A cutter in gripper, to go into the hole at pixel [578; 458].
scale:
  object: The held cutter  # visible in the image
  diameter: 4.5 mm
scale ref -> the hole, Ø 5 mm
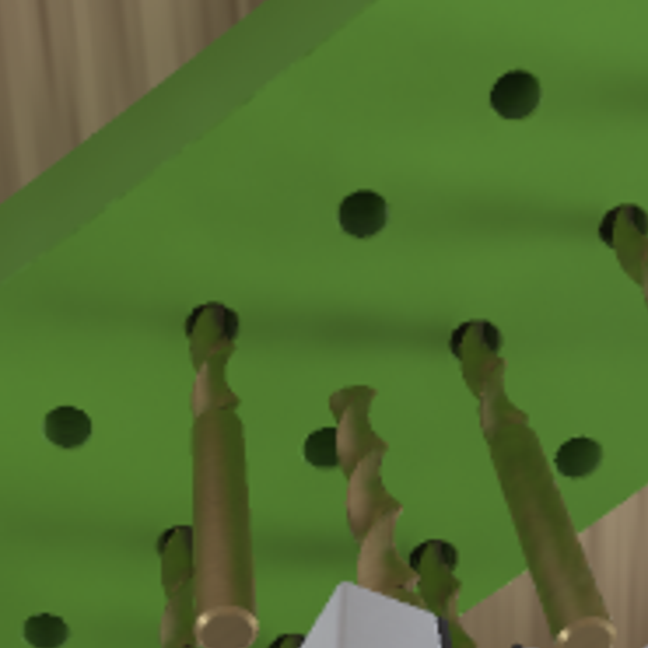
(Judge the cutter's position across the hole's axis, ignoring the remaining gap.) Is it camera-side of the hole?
Yes.

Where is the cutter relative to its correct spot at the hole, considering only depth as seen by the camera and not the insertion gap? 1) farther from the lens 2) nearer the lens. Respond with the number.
2

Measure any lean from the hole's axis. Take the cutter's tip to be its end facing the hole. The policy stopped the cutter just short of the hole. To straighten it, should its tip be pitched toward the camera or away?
Its tip should be pitched toward the camera.

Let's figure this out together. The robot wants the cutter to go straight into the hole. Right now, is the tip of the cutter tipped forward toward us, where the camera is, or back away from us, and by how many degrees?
Back away from us, 4 degrees.

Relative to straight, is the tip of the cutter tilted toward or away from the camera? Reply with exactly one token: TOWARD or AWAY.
AWAY

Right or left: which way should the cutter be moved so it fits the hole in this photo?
right
